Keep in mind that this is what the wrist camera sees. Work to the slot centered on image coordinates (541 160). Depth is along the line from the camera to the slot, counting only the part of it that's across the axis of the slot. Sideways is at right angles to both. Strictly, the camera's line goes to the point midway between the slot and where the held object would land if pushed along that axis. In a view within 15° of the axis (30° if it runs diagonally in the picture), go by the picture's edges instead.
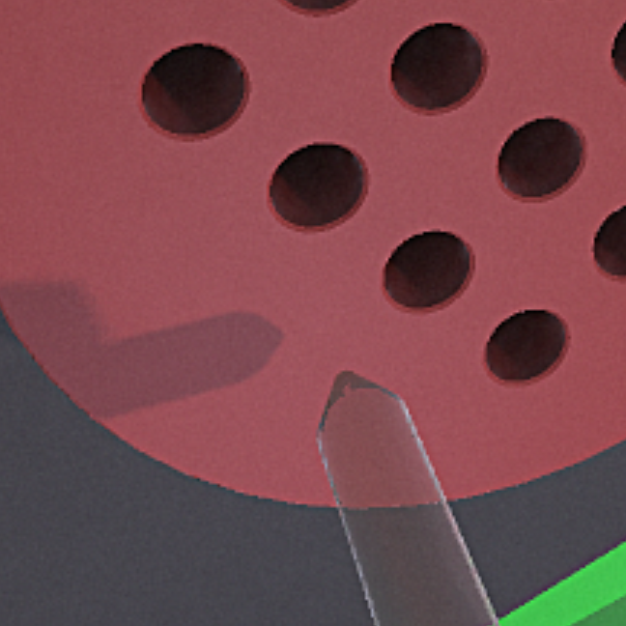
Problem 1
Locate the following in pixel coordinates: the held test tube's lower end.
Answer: (345, 379)
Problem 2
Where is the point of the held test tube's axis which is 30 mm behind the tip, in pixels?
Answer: (416, 571)
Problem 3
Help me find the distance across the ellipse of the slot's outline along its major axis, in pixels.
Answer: 90 px
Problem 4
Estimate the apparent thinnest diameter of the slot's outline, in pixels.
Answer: 73 px
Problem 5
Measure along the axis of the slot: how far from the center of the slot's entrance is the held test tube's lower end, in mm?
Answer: 11 mm
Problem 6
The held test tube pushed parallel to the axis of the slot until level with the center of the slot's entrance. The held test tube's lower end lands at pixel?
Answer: (323, 320)
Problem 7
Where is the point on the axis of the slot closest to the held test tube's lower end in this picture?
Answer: (576, 208)
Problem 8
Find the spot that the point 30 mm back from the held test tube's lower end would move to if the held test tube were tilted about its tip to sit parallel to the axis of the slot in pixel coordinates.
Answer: (420, 583)
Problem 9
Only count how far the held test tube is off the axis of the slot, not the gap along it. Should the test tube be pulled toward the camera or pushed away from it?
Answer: pulled
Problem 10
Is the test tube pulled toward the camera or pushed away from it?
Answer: pushed
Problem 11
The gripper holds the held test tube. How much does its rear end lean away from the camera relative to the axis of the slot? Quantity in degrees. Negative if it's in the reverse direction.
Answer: -3
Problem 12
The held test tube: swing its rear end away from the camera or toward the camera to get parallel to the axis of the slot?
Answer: away
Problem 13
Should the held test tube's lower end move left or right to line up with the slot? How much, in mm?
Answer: right, 31 mm
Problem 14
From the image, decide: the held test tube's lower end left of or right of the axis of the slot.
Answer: left
